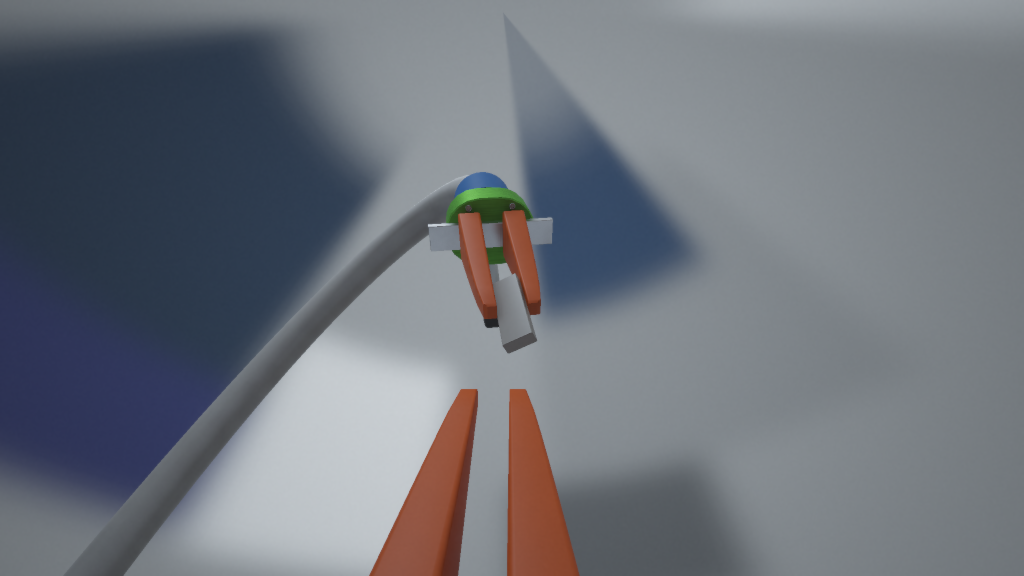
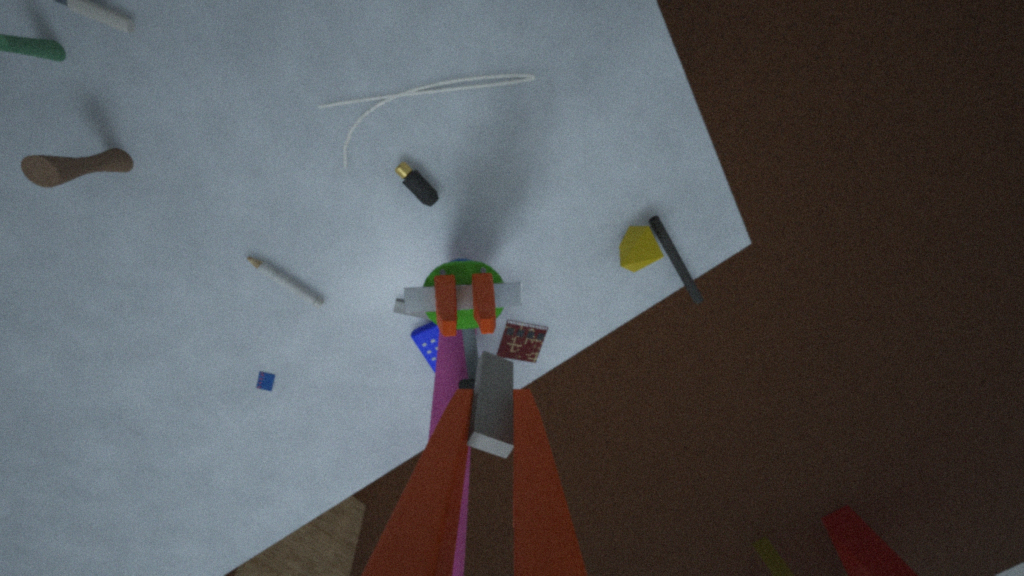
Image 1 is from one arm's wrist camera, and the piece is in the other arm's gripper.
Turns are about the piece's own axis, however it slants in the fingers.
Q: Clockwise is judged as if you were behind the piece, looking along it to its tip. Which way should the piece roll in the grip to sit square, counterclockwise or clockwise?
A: counterclockwise
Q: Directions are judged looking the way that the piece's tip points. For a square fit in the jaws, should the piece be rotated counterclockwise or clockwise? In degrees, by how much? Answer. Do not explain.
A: 25 degrees counterclockwise
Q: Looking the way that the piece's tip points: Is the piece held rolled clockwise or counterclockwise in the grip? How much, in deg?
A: 25 degrees clockwise
